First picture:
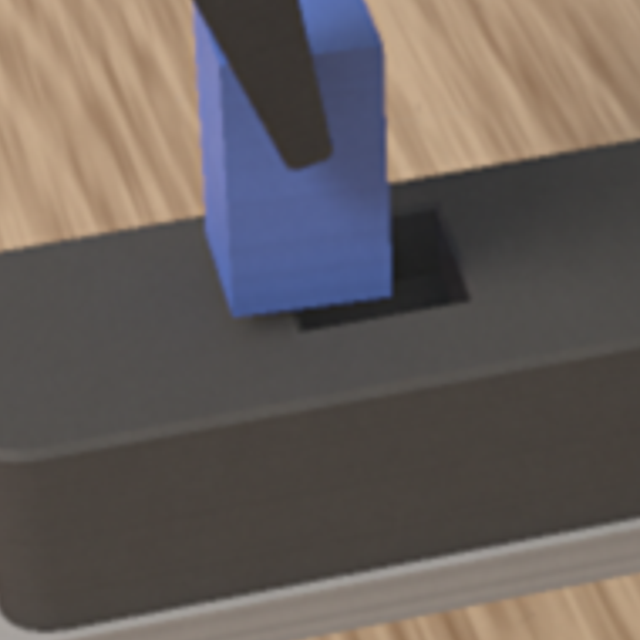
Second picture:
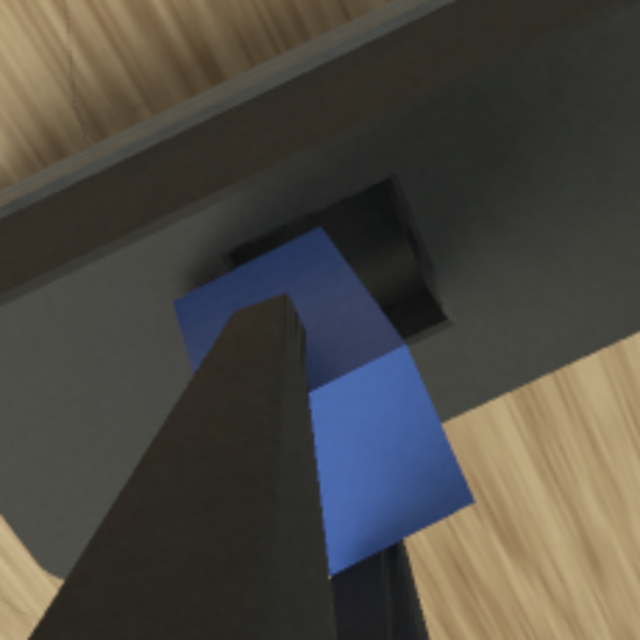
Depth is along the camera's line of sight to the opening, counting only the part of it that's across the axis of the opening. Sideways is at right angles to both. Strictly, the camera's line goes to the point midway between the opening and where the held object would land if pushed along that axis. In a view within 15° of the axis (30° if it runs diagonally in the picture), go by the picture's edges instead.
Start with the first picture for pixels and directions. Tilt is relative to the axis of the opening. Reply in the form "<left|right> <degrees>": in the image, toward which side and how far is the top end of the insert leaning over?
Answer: right 3
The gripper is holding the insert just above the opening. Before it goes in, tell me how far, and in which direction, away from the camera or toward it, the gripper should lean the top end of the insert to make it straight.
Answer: 3 degrees, toward the camera
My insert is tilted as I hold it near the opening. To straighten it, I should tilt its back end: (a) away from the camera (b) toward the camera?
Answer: b
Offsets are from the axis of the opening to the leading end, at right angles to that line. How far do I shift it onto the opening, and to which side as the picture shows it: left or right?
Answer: 11.8 mm to the right
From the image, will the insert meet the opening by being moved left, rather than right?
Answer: No
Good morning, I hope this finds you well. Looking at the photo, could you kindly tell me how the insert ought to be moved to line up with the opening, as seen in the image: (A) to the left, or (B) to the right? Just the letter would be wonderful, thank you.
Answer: B
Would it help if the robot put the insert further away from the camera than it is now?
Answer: Yes
